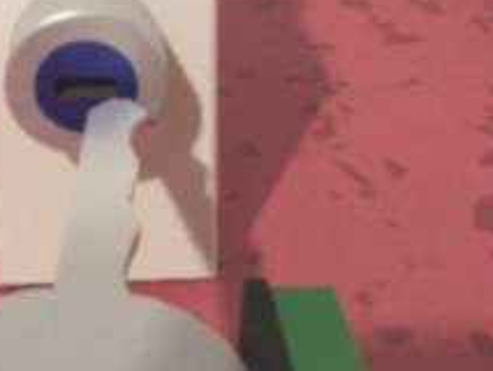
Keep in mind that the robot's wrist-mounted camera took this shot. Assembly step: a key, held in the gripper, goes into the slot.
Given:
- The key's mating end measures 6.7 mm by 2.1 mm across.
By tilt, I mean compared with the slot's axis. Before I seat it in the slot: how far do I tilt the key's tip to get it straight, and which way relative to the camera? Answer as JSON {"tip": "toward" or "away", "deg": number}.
{"tip": "toward", "deg": 2}

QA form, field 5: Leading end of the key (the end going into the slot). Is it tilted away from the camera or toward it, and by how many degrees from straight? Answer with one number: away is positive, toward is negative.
2°

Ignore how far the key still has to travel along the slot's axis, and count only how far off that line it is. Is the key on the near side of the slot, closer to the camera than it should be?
No

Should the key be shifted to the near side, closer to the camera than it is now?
Yes

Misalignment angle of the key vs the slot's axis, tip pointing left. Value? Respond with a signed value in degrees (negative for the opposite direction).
-6

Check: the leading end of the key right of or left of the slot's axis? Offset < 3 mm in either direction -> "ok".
right

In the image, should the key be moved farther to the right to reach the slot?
No

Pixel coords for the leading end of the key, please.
(120,107)

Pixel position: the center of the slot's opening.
(85,87)

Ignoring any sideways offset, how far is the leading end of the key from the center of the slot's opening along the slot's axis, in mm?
3.1 mm

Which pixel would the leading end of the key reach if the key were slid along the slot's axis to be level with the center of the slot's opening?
(119,93)

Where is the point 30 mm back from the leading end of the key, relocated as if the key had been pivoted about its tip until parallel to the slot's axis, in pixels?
(132,292)

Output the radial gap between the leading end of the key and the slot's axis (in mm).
4.2 mm
